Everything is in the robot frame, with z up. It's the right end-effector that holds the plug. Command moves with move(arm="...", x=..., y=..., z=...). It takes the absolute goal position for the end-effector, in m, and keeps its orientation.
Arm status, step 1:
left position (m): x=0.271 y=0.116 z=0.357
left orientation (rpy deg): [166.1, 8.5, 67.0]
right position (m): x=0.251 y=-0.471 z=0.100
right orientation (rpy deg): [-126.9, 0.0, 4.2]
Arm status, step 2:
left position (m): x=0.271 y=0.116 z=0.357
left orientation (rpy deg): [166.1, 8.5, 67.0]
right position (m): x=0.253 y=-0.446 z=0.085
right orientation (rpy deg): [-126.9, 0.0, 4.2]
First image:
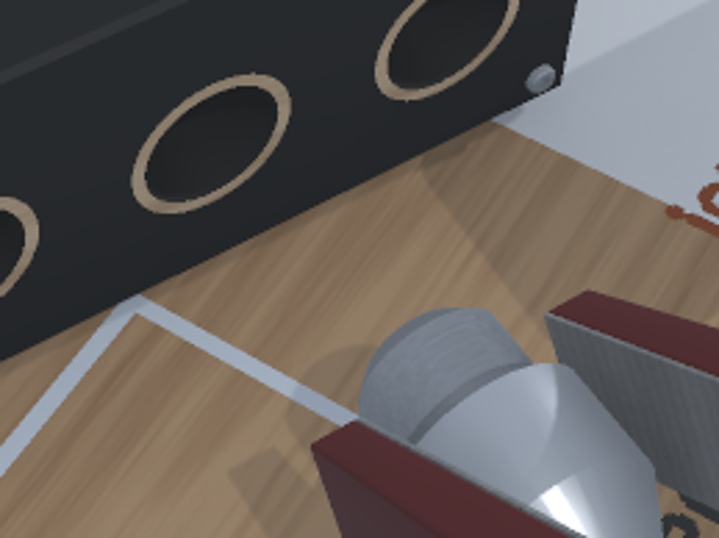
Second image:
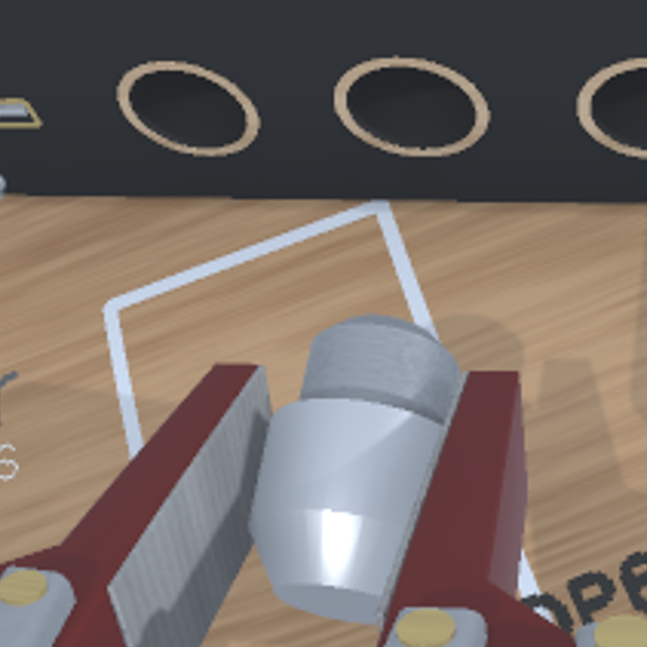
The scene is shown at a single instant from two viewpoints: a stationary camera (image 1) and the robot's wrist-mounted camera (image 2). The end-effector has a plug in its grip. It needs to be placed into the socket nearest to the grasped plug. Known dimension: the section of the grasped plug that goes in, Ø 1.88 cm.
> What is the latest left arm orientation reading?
[166.1, 8.5, 67.0]
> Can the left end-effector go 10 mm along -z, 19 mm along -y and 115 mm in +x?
move(arm="left", x=0.386, y=0.097, z=0.347)
